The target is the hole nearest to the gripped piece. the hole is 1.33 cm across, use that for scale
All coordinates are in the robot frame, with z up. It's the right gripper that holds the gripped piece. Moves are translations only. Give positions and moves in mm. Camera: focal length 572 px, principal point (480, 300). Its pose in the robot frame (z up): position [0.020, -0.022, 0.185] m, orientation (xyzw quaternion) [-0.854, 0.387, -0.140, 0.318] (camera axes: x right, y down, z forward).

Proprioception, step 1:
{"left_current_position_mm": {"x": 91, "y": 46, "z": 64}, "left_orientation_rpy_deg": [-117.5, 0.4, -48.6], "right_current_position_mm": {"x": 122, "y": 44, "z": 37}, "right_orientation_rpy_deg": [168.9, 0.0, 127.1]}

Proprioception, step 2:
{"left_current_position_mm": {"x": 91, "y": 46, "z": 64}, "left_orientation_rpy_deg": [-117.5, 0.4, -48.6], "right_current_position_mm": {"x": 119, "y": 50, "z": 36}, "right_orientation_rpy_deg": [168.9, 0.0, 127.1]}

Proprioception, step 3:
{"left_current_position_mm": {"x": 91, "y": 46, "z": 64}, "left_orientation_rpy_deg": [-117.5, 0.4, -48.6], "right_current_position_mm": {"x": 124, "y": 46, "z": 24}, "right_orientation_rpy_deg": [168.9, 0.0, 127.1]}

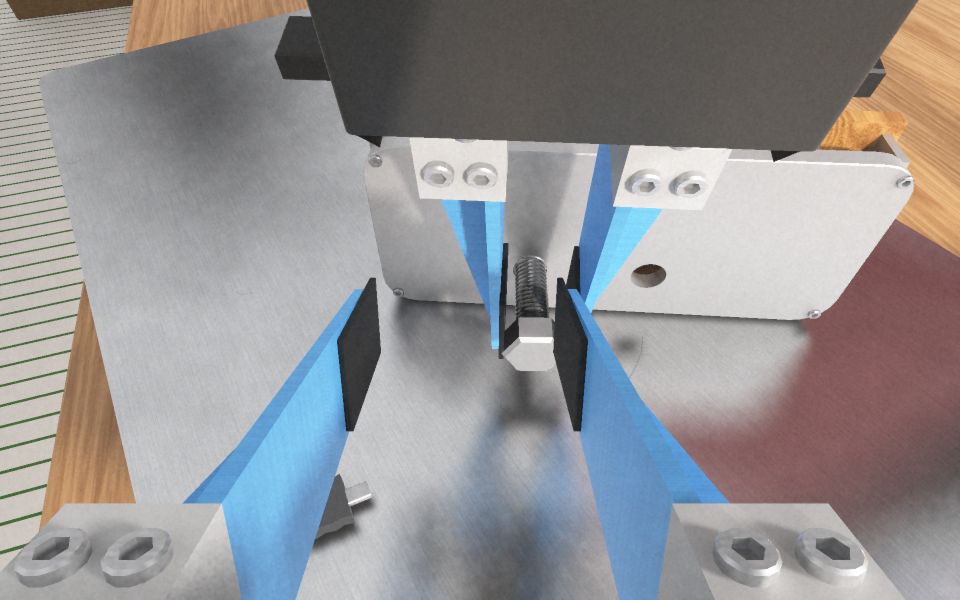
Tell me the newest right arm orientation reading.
[168.9, 0.0, 127.1]
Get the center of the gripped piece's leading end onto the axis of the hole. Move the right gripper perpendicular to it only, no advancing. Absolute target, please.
{"x": 124, "y": 46, "z": 19}
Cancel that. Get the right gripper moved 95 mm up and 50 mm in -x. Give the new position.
{"x": 74, "y": 46, "z": 119}
